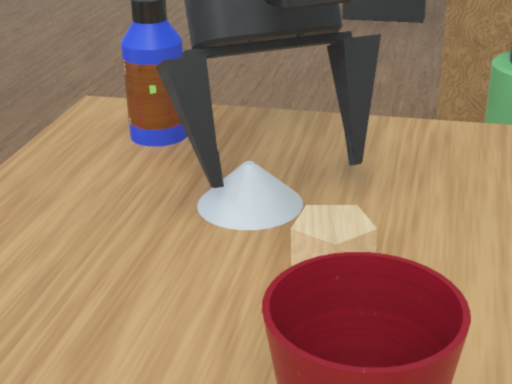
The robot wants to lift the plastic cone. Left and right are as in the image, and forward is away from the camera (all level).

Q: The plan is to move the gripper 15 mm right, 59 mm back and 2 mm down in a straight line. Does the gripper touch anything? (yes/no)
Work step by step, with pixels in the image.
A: Path of the gripper's tip: (288, 175) to (315, 219)
Height above the table: 27 mm to 25 mm
Nothing is in the way.
Answer: no
